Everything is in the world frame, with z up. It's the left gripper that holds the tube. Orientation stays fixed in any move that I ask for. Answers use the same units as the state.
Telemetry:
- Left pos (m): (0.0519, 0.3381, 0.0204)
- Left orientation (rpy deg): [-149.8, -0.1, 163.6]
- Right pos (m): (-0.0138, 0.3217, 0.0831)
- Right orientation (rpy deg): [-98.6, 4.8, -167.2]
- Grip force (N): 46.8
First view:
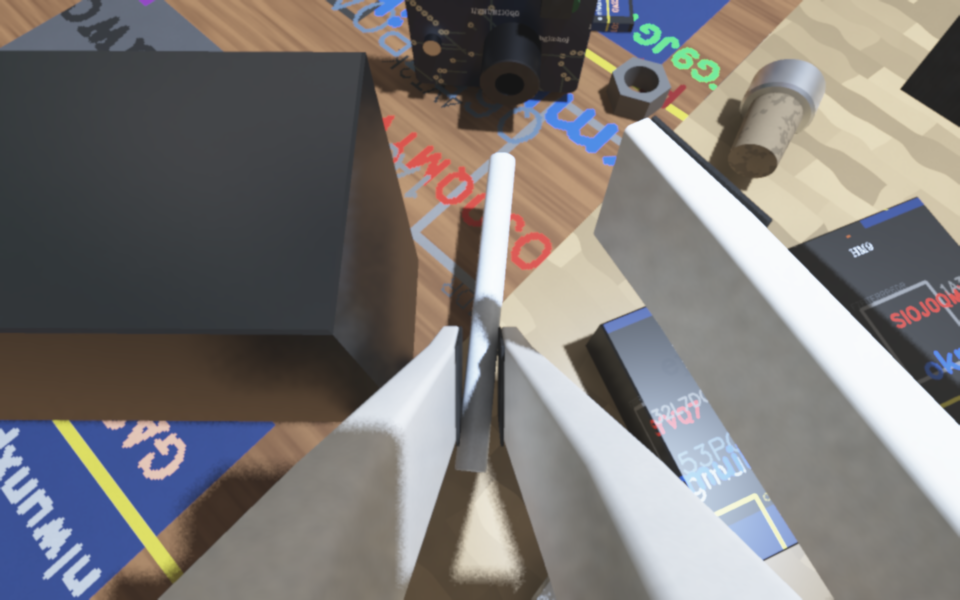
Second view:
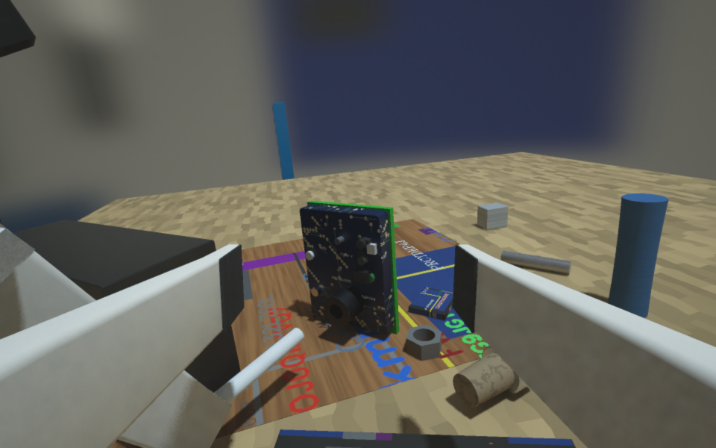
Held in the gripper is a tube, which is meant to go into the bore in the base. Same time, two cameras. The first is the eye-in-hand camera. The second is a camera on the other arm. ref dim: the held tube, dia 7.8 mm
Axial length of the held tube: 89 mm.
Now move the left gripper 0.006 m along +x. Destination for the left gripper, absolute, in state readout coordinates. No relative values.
(0.0579, 0.3381, 0.0204)
